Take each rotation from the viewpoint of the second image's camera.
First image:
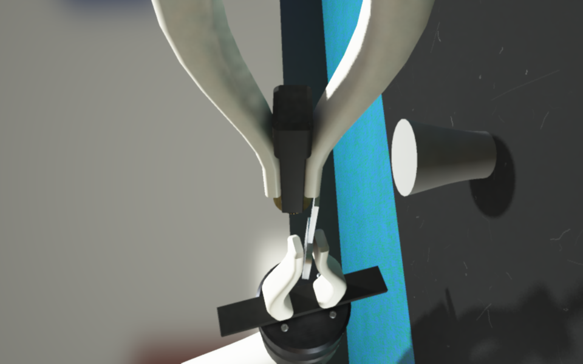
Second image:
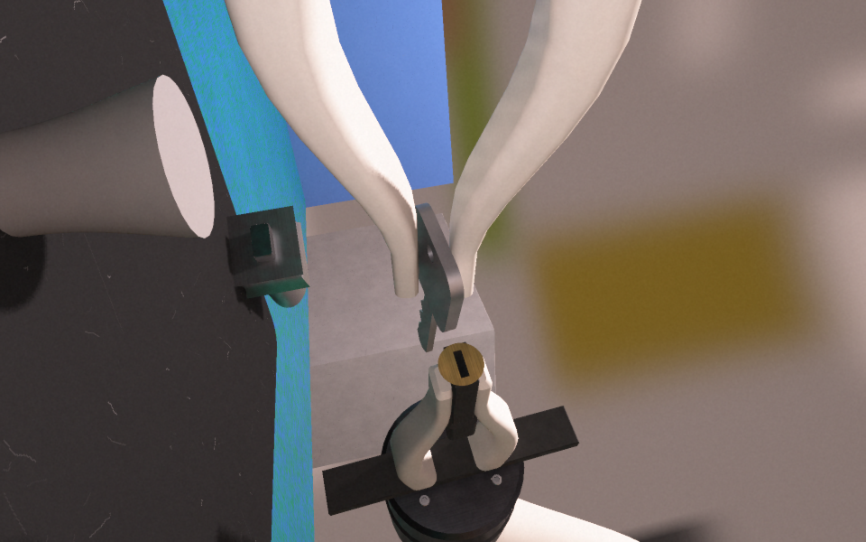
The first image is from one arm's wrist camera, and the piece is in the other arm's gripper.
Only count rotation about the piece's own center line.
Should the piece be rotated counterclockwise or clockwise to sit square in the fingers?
clockwise
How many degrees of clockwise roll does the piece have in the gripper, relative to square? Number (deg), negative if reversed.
-20
